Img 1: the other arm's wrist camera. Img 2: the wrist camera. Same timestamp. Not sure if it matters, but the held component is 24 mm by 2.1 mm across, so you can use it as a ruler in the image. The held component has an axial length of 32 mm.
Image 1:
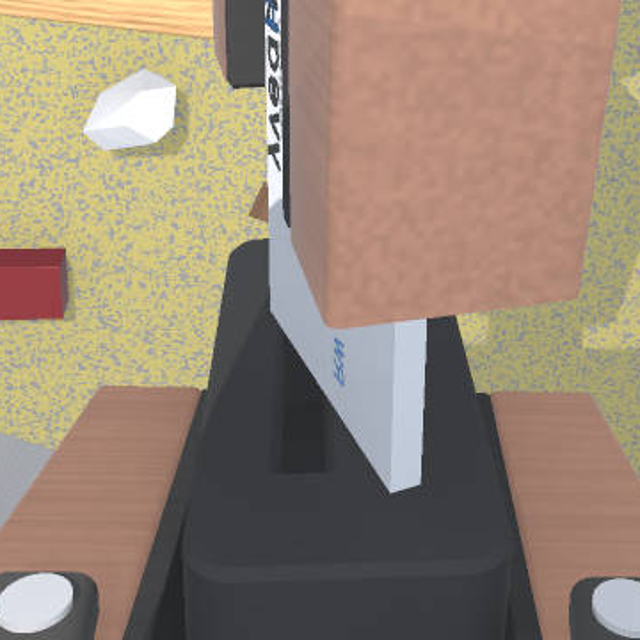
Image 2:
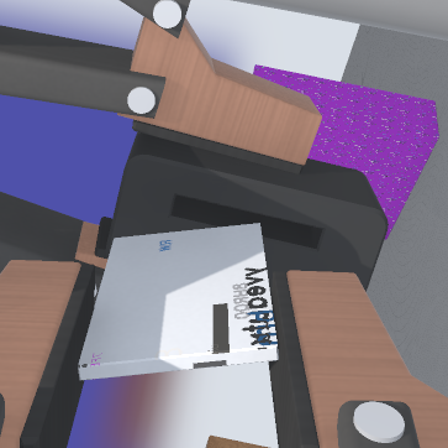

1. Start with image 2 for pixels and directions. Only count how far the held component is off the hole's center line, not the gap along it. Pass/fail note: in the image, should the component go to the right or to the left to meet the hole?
To the right

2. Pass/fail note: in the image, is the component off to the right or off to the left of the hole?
Off to the left

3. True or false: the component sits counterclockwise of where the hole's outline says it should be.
True.

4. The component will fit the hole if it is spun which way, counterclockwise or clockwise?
clockwise

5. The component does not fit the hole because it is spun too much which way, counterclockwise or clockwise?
counterclockwise

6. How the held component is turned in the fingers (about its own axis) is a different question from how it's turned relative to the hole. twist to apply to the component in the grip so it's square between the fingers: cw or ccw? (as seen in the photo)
cw

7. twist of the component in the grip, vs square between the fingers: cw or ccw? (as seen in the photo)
ccw

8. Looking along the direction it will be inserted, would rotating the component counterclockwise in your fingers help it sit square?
No
